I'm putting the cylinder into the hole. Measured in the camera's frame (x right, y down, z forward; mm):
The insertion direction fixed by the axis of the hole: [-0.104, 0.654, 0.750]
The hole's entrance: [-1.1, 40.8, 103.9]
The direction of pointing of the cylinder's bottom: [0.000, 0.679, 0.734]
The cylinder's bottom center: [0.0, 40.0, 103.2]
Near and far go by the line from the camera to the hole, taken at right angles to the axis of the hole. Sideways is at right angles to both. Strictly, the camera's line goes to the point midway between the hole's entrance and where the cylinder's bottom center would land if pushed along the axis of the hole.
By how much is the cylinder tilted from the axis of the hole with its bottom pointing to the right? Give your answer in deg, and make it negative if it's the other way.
6
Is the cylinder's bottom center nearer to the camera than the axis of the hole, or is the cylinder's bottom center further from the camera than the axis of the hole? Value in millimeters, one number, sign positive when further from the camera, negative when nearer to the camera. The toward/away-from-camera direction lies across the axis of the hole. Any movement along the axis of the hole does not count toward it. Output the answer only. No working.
0.3
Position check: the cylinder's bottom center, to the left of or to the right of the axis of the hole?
Right
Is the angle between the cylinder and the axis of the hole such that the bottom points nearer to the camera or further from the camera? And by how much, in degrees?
0 deg
